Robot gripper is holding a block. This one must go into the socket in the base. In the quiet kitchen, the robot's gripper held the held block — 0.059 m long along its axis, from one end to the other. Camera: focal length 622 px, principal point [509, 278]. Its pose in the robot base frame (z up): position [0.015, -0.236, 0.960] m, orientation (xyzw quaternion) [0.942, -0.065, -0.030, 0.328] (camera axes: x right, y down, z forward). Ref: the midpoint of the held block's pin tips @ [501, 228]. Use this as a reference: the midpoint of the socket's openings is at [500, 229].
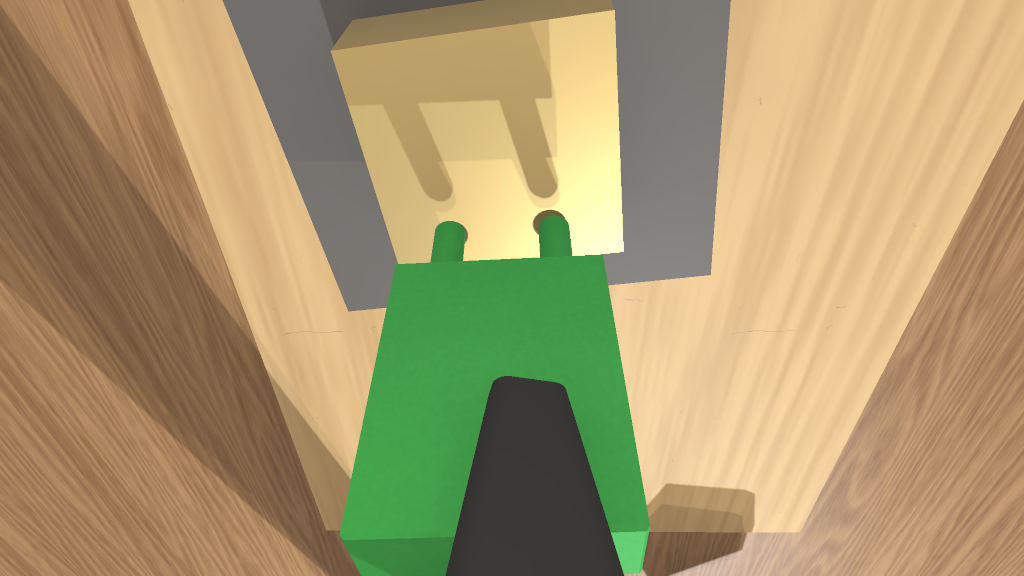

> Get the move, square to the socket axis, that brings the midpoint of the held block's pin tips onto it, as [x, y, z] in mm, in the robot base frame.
[-0.9, -2.8, 0.0]
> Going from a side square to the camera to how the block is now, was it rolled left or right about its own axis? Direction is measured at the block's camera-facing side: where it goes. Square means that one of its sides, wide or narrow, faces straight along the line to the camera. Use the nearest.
left
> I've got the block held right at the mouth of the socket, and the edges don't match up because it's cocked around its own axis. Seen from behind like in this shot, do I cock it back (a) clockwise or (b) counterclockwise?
b
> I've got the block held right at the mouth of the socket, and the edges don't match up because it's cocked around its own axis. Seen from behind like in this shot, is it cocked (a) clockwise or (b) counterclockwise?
a
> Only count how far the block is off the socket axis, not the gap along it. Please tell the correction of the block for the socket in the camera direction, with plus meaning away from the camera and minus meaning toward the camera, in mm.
+2.9 mm
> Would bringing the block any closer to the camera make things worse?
Yes
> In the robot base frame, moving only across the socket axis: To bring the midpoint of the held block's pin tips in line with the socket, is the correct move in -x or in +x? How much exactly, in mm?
-x, 0.9 mm
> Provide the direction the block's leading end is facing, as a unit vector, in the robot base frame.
[-0.01, 0.07, -1.00]
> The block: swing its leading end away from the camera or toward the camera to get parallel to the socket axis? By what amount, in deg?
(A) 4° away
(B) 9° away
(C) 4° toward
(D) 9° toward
A
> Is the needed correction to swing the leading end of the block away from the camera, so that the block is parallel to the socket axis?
yes
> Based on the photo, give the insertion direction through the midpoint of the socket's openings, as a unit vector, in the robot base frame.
[0.00, 0.00, -1.00]
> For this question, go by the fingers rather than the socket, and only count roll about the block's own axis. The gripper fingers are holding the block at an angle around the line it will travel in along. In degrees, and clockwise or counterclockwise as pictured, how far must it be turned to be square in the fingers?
16 degrees, clockwise
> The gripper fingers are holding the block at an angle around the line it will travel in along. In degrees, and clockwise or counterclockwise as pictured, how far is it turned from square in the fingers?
16 degrees, counterclockwise
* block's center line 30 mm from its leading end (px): [500, 354]
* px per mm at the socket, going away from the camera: 4.4
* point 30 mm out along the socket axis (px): [494, 340]
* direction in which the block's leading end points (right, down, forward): [0.00, -0.67, 0.74]
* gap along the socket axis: 4.0 mm
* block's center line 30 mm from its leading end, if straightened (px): [496, 345]
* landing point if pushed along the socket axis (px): [502, 216]
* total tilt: 4°
